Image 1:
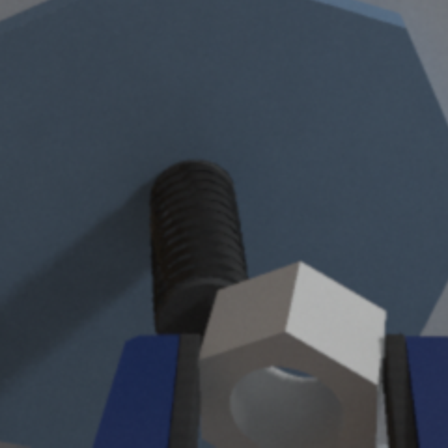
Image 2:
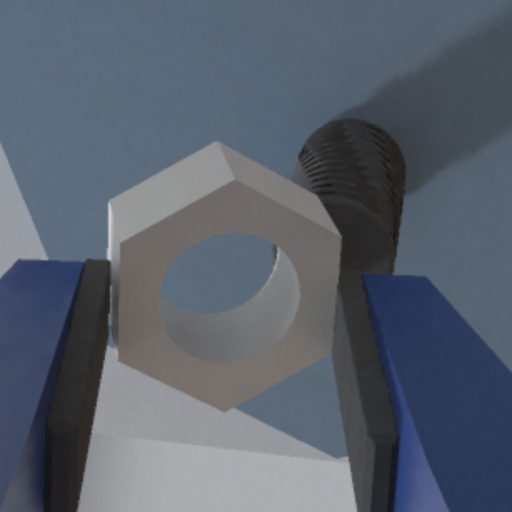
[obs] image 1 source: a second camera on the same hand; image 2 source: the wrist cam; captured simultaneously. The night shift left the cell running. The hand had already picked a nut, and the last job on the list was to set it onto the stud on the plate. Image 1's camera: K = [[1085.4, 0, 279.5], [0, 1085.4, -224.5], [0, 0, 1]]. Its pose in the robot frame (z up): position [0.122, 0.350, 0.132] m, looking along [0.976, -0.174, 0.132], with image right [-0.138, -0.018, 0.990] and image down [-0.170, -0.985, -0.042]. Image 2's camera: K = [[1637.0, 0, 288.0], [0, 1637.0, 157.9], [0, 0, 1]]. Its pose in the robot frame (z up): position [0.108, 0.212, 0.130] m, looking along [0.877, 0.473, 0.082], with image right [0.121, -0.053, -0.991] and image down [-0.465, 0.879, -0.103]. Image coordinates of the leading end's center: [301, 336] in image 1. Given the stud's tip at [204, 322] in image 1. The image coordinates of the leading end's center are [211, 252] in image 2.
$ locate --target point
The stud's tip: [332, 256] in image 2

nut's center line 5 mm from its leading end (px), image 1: [293, 379]
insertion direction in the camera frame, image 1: [-0.14, -0.29, 0.95]
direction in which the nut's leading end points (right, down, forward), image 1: [0.17, -0.32, 0.93]
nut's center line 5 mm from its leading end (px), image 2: [221, 279]
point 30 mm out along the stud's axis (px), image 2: [288, 457]
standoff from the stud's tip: 2.6 mm
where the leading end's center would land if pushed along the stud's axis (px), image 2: [216, 239]
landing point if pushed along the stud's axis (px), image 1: [297, 315]
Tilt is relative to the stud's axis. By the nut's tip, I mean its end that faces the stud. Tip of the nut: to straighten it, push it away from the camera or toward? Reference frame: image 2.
Toward
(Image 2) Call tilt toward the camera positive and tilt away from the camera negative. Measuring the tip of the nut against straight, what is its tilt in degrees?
-6°
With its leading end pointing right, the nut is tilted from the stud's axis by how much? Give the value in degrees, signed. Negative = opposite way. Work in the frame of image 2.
-17
